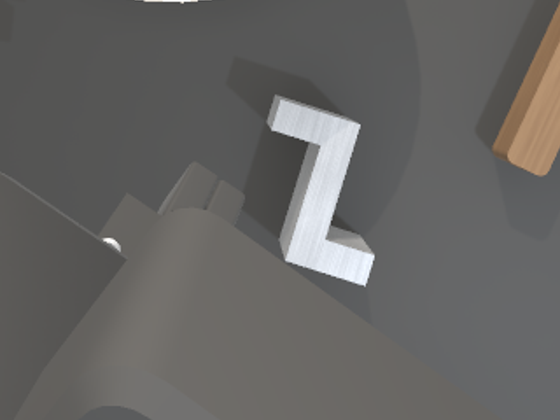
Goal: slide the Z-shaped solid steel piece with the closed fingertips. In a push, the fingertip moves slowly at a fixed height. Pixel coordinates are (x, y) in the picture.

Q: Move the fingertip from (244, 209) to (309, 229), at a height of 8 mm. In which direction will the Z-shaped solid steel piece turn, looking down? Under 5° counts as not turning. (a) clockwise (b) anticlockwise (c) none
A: b
